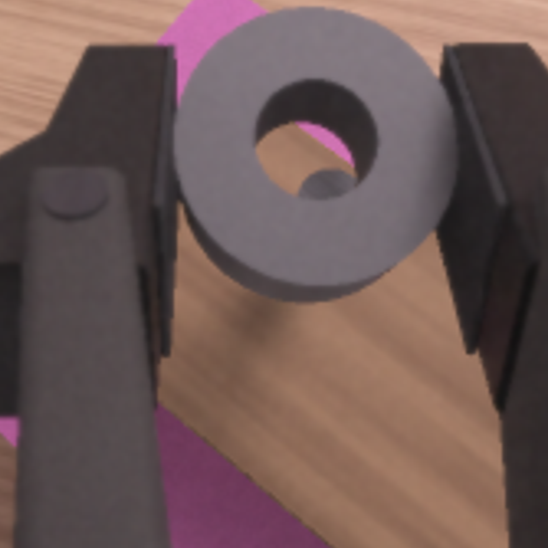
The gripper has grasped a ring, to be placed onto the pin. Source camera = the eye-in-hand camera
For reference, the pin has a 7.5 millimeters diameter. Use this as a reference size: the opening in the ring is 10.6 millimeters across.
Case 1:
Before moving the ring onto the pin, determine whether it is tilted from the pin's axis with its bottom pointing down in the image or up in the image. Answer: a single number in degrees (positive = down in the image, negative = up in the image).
1
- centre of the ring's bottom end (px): [301, 174]
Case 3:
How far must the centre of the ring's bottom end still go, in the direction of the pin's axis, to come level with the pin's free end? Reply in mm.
Unclear from nearly end-on: probably 6 to 17 mm. A look from the side would help.
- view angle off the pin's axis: 12°
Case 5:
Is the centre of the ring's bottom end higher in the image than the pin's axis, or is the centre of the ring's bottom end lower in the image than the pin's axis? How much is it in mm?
higher, 1.5 mm
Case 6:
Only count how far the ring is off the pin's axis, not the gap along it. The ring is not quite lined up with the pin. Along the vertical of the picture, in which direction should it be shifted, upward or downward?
Downward
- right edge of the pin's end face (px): [367, 203]
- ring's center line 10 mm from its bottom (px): [311, 149]
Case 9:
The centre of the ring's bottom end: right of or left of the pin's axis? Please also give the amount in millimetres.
left, 3.7 mm
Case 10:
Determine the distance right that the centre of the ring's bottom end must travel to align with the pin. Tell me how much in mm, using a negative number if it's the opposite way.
3.7
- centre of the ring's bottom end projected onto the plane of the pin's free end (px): [296, 189]
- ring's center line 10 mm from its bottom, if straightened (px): [310, 151]
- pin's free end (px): [332, 203]
